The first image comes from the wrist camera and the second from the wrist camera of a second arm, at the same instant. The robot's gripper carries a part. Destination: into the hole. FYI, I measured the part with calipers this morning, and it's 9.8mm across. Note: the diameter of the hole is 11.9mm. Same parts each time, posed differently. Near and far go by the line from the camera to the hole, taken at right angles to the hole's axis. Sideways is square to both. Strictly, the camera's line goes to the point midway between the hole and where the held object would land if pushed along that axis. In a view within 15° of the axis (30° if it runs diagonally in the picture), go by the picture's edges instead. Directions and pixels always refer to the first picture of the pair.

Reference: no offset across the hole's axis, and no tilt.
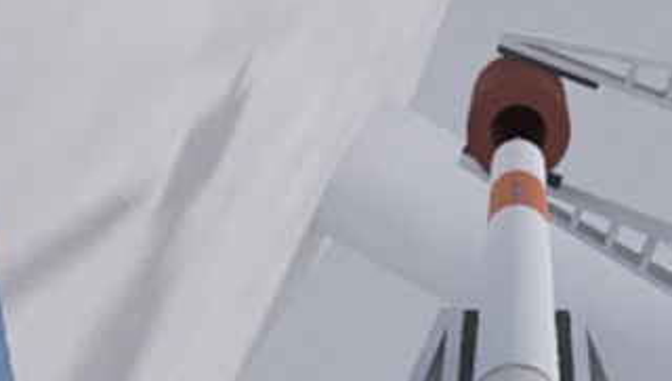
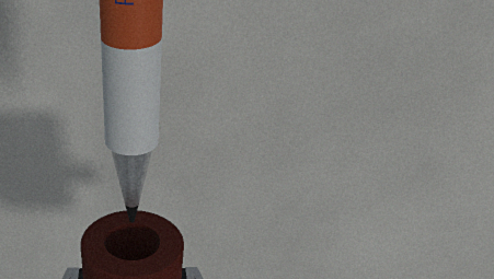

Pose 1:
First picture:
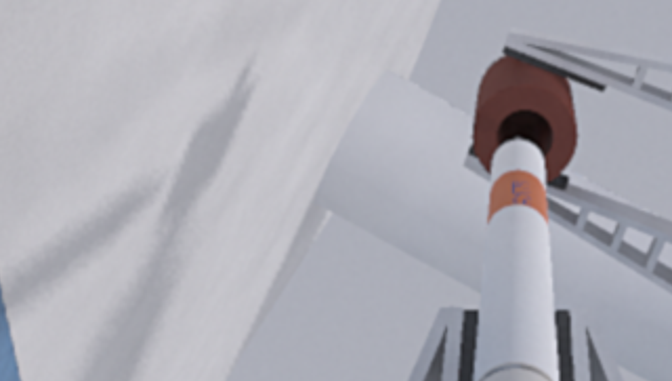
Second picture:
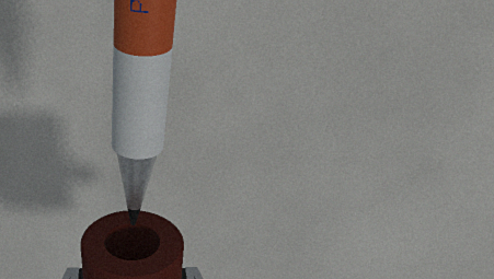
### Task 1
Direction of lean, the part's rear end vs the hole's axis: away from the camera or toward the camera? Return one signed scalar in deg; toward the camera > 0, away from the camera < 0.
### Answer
3
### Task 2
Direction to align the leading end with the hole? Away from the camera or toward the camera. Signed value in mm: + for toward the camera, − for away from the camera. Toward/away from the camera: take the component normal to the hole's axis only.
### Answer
-0.7
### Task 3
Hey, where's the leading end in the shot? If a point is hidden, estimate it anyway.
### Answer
[518, 139]
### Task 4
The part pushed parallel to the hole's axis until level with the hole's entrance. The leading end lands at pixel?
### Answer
[518, 134]
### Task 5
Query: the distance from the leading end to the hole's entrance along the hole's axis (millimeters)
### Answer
3.5 mm

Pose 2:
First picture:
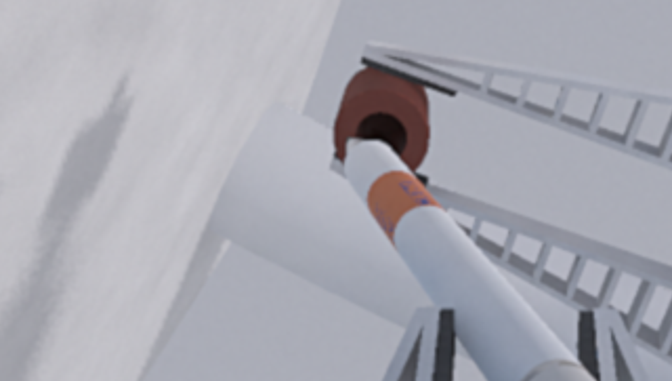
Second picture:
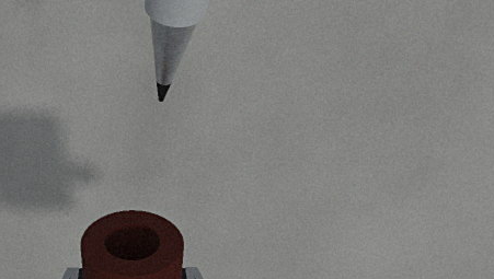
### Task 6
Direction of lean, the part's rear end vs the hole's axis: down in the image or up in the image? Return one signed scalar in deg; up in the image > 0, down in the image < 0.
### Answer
-1
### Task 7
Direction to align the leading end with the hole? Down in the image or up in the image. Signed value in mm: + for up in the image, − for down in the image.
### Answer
-7.5
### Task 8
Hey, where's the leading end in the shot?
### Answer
[349, 139]
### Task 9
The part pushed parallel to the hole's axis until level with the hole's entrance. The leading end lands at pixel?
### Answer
[357, 105]
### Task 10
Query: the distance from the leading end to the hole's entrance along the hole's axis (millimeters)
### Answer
28.8 mm

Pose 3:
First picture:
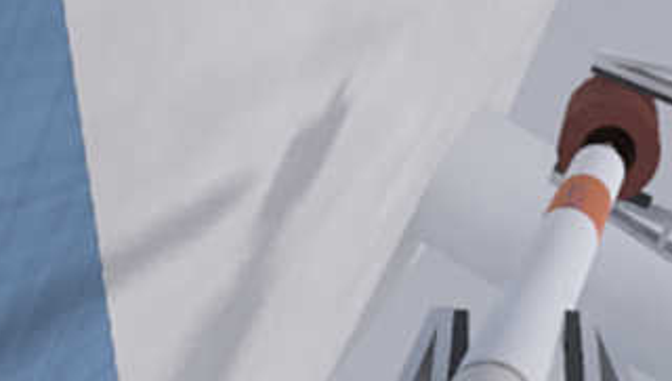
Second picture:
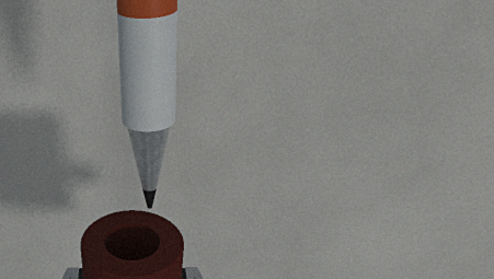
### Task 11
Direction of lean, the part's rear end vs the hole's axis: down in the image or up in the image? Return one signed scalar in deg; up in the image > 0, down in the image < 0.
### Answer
0
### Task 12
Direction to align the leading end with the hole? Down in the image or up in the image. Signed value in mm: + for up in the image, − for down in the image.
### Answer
-3.8
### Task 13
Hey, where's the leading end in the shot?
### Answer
[609, 145]
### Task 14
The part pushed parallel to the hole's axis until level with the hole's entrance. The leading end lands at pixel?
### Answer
[610, 134]
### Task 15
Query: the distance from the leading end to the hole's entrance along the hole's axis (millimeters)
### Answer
8.2 mm

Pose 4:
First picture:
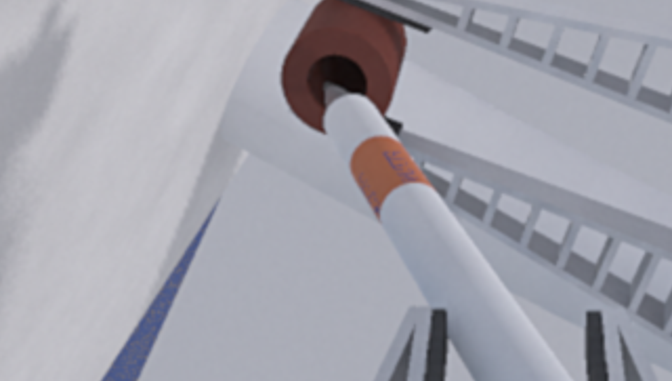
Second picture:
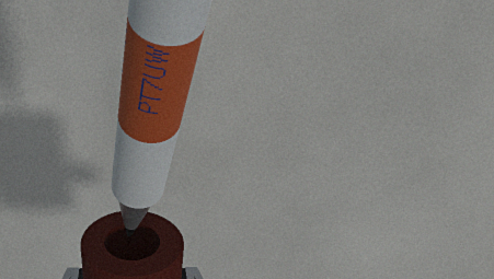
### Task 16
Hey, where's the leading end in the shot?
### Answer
[327, 84]
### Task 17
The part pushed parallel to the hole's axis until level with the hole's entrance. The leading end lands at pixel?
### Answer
[327, 84]
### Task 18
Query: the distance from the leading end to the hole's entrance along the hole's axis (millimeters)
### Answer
0.3 mm

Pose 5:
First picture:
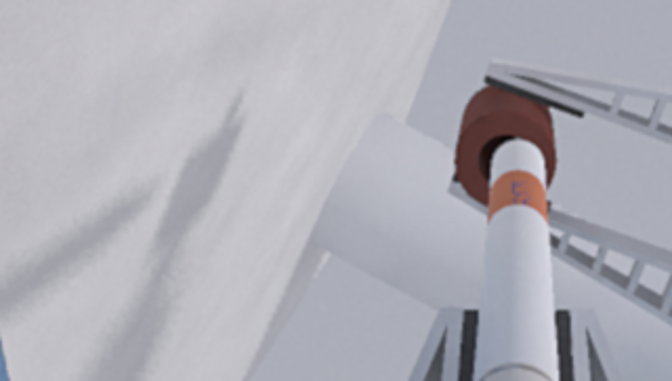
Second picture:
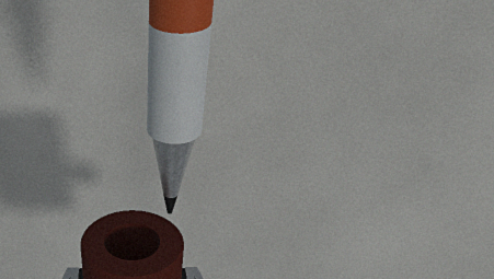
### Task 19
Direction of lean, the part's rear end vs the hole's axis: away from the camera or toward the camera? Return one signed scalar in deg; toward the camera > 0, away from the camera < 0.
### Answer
0
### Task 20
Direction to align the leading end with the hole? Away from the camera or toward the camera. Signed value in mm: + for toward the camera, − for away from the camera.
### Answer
-7.2
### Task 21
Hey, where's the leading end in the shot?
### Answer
[518, 139]
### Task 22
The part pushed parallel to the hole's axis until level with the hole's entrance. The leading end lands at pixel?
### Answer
[518, 129]
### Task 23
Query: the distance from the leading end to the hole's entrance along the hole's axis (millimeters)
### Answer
8.0 mm
